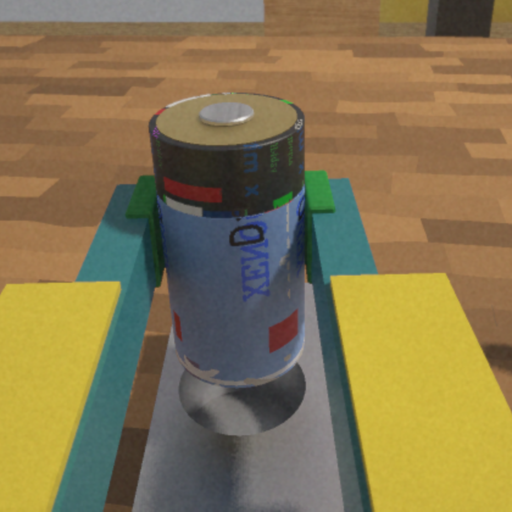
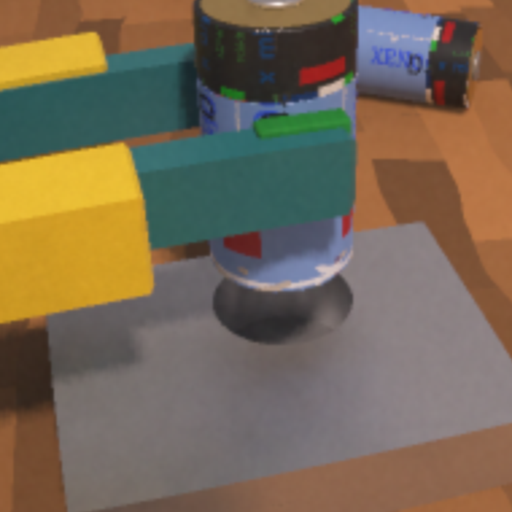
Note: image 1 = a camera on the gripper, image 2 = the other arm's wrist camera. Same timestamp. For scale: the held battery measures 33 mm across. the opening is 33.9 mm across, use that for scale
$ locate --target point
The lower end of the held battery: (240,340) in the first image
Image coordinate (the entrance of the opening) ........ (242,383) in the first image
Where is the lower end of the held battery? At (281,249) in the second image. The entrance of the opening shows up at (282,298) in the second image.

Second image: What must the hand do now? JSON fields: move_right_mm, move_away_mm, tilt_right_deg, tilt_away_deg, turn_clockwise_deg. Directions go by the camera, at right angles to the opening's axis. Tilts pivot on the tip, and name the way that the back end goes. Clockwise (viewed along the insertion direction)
{"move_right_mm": 0.0, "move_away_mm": 0.0, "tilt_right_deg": 0, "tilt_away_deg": 0, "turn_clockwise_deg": 0}
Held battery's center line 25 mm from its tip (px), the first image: (235,259)
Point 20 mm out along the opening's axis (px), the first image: (239,324)
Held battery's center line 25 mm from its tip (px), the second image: (278,155)
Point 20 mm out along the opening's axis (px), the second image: (280,230)
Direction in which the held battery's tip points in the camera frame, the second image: [-0.02, 0.76, 0.64]
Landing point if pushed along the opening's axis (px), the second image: (282,298)
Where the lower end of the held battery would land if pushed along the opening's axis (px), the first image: (242,383)
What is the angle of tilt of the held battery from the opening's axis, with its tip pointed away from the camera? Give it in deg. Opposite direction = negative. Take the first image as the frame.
0
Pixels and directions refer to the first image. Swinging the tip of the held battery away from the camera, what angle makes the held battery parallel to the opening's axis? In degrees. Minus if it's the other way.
0
